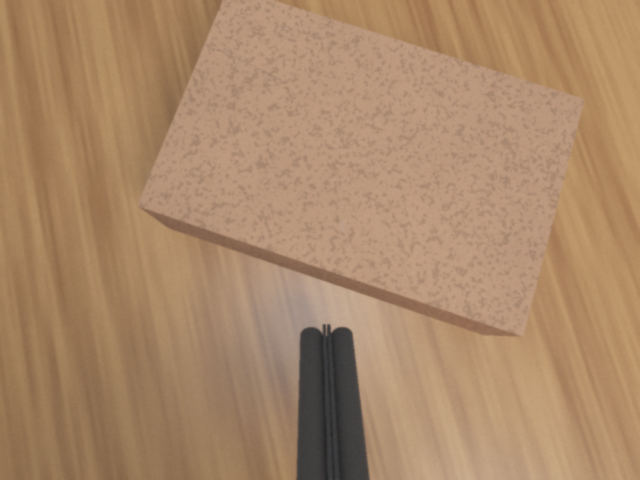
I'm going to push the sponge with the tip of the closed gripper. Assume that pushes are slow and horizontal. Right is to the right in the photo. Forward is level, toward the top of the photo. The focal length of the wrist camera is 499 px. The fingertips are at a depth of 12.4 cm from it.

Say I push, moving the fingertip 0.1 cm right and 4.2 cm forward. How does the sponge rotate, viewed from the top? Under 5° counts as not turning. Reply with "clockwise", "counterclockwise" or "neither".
clockwise

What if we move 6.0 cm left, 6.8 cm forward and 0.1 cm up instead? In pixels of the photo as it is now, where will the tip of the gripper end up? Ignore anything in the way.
[103, 99]

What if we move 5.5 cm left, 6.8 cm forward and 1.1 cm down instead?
[137, 119]
